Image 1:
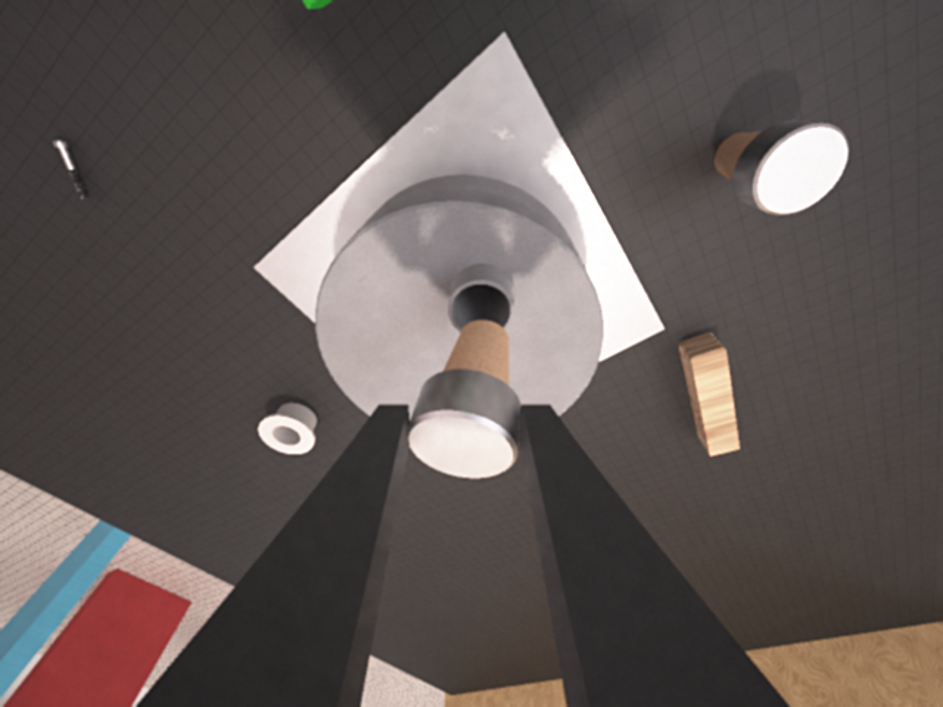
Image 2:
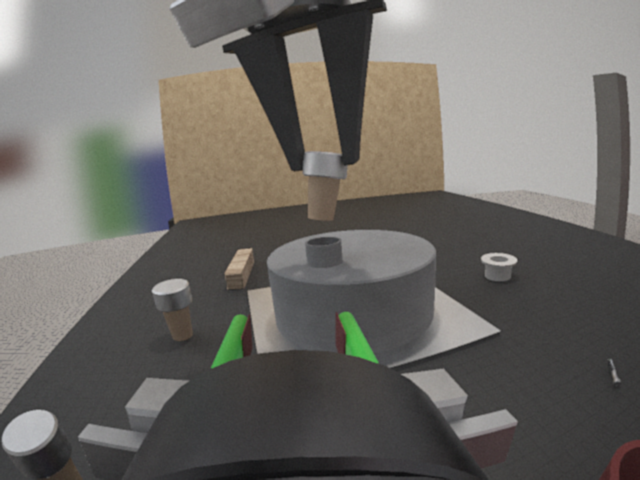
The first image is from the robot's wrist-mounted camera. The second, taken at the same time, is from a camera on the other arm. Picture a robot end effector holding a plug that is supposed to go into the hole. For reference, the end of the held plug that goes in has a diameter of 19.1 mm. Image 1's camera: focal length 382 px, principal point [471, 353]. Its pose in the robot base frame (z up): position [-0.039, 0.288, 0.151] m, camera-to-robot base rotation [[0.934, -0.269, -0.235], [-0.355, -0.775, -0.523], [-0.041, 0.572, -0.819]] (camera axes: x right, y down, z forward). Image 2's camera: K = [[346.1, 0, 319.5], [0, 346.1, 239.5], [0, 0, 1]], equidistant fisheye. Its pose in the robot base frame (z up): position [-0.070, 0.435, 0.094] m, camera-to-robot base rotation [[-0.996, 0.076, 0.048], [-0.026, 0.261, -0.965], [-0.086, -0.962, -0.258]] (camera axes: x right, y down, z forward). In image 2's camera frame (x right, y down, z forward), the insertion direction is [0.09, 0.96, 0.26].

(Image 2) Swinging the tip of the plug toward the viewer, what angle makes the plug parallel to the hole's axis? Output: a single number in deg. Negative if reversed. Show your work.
If it were straight, the plug would be seen about 79° from end-on
It's seen about 83° from end-on
Its tail end leans 83 - 79 = 4° away from the viewer, so its tip points toward the viewer
Answer: -4

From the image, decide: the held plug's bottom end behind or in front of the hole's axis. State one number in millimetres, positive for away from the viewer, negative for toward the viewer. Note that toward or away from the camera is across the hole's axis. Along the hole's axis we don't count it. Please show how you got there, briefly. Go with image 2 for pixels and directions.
Image 2: tip at [320, 218], hole at [323, 241]
Image 1: tip at [484, 339], hole at [481, 311]
Let g be the gap along the axis, d the offset away from image 2's camera, and s the offset to the right in image 2
s ≈ -0.2 mm
In image 2 it looks 13.8 mm out along the axis: 0.97 g + 0.26 d = 13.8
In image 1 it looks 8.7 mm out along the axis: 0.48 g + 0.8 d + 0.36 s = 8.7
Solving: g = 13.5 mm, d = 2.9 mm
Answer: 2.9

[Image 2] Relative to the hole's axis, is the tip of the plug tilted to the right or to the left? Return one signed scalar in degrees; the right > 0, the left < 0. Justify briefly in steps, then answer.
Tip at [320, 218]
30 mm back along its center line: [325, 169]
If it were straight, that would be at [316, 169]
The difference has a component of 8.7 px to the right
At about 1.66 px/mm, that's 8.7 / 1.66 = 5.2 mm
Its tail end leans asin(5.2 / 30) = 10° that way, so its tip points to the left
Answer: -10
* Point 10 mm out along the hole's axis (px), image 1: [480, 326]
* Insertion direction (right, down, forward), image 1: [0.04, -0.57, 0.82]
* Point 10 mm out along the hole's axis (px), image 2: [321, 225]
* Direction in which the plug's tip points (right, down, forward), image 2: [-0.09, 0.98, 0.18]
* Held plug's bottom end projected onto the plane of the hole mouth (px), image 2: [322, 239]
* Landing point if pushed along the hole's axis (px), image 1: [485, 318]

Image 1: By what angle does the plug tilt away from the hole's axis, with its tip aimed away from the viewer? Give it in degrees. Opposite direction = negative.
-8
